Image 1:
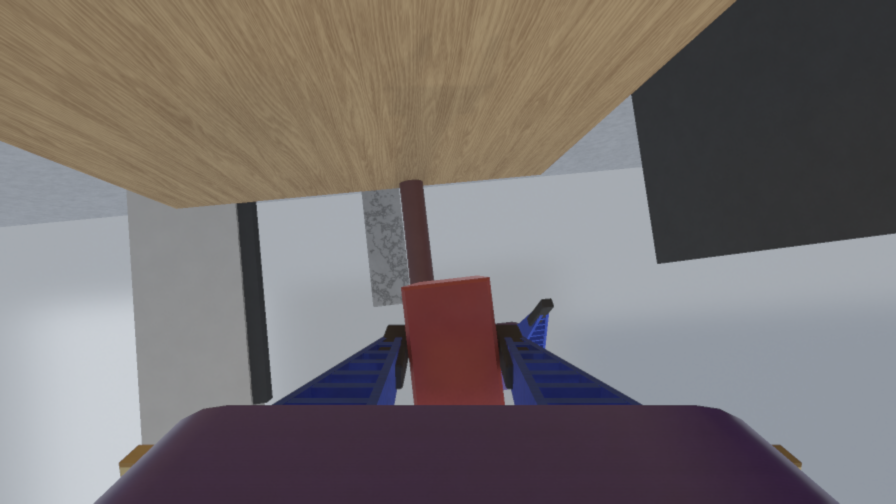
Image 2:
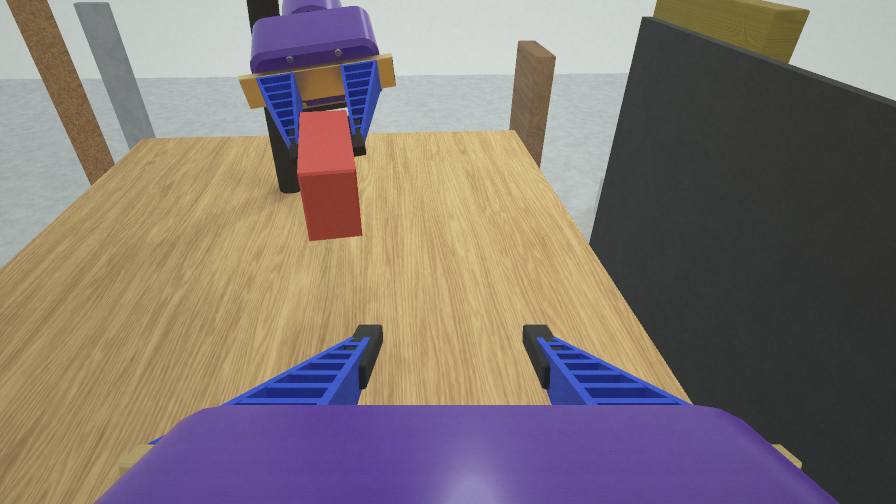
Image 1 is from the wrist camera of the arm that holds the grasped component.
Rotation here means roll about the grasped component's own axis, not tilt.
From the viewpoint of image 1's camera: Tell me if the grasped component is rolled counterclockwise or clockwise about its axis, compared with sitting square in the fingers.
counterclockwise
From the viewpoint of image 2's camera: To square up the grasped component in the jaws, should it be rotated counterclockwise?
yes
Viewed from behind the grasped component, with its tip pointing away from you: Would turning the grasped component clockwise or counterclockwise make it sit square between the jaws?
clockwise
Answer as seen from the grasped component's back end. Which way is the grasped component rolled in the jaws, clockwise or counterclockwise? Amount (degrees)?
7° counterclockwise
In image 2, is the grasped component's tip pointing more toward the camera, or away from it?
toward
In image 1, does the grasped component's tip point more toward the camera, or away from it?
away
